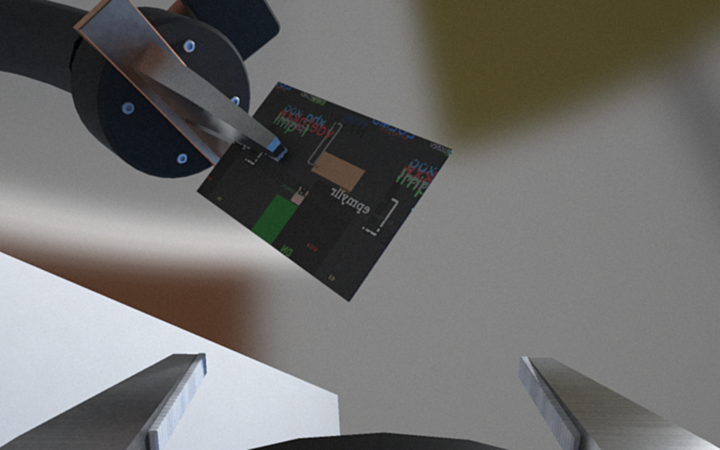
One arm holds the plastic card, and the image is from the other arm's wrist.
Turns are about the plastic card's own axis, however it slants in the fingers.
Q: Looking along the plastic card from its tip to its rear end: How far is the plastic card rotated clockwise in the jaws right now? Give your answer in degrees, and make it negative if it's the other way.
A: -7
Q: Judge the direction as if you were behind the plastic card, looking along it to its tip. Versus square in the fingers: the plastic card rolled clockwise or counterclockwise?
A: Clockwise
